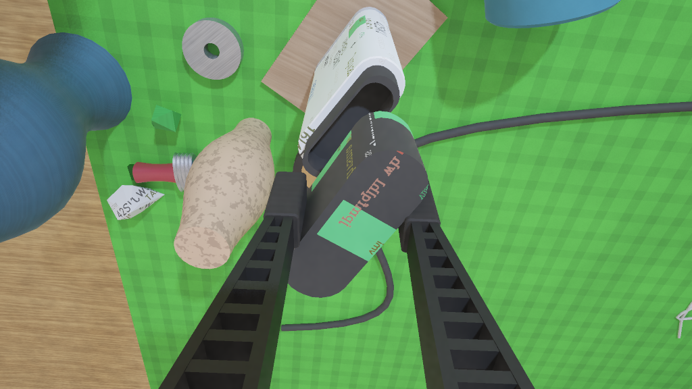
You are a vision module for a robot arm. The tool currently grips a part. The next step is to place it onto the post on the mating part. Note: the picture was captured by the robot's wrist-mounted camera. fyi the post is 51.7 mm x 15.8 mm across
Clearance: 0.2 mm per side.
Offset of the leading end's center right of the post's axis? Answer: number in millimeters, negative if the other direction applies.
0.6

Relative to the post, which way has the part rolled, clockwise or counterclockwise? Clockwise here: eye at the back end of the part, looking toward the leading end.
Counterclockwise

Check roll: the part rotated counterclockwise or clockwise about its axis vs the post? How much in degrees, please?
Counterclockwise, 4°

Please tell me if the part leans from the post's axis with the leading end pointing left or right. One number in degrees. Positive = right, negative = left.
-1

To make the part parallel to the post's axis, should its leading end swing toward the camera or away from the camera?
Toward

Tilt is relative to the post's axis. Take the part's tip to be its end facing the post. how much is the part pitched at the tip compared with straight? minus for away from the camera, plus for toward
-3°

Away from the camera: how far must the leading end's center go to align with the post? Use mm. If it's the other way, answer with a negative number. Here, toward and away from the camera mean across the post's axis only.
-6.3

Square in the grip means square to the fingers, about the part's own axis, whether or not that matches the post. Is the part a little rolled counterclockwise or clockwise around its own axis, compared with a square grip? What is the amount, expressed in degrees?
Clockwise, 31°

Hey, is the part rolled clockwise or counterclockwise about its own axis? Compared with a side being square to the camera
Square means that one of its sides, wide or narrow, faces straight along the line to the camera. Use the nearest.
Clockwise
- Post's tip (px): [348, 130]
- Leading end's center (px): [349, 181]
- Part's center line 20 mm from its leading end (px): [350, 212]
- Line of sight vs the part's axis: 29°
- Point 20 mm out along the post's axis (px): [348, 154]
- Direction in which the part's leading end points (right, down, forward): [-0.01, -0.51, 0.86]
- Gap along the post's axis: 28.1 mm
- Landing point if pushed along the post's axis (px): [350, 145]
